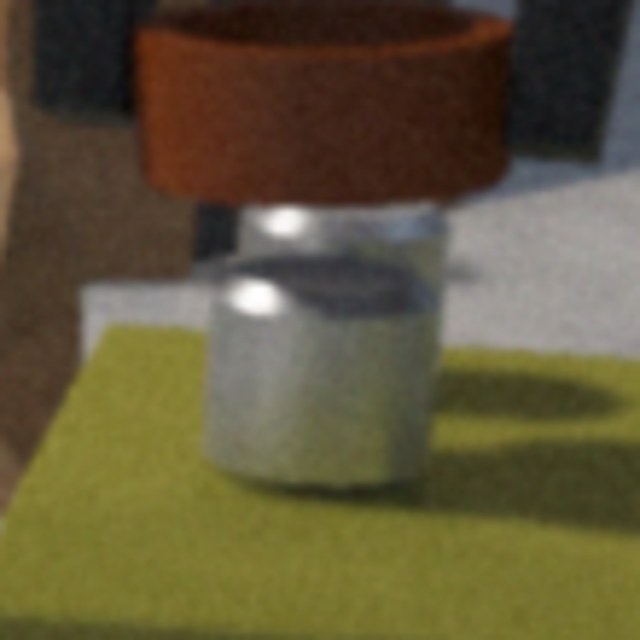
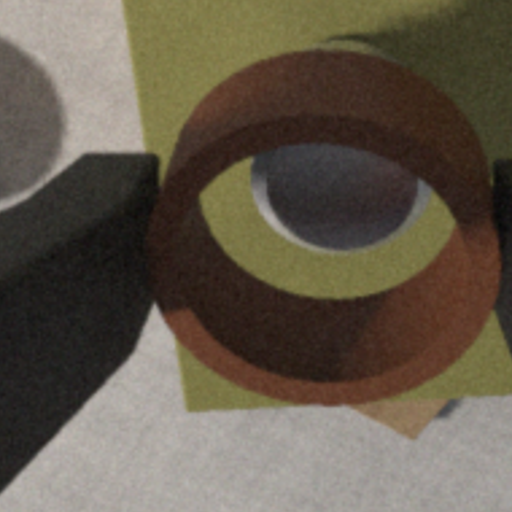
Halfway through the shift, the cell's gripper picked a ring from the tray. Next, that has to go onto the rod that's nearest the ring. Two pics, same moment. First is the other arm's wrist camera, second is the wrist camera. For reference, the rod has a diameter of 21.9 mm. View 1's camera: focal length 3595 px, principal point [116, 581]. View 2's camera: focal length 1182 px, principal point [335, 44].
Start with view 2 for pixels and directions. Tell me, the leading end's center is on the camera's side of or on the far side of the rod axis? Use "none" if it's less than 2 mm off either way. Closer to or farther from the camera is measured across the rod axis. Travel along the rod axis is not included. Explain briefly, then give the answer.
View 2: leading end at [329, 192], rod at [341, 186]
View 1: leading end at [323, 173], rod at [326, 273]
Let g be the gap along the axis, d the offset away from view 2's camera, and s the offset to the right in view 2
s ≈ -1.4 mm
In view 2 it looks 0.6 mm out along the axis: 0.52 g + 0.85 d + 0.01 s = 0.6
In view 1 it looks 9.4 mm out along the axis: 0.98 g - 0.2 d - 0.02 s = 9.4
Solving: g = 8.6 mm, d = -4.6 mm
So: camera's side

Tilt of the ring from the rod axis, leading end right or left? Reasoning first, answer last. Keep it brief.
Leading end at [329, 192]
10 mm back along its center line: [323, 246]
If it were straight, that would be at [328, 244]
The difference has a component of 5.1 px left
At about 9.84 px/mm, that's 5.1 / 9.84 = 0.5 mm
Its rear end leans asin(0.5 / 10) = 3° that way, so its leading end points right
So: right
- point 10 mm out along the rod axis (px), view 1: [333, 167]
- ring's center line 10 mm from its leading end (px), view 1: [324, 67]
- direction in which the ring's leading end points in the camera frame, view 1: [0.01, 0.95, 0.30]
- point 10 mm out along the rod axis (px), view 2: [342, 234]
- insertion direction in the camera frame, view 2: [0.00, -0.41, 0.91]
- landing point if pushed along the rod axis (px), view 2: [329, 153]
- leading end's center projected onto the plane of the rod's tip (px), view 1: [318, 262]

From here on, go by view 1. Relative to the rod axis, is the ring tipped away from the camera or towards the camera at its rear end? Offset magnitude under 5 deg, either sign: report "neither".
neither
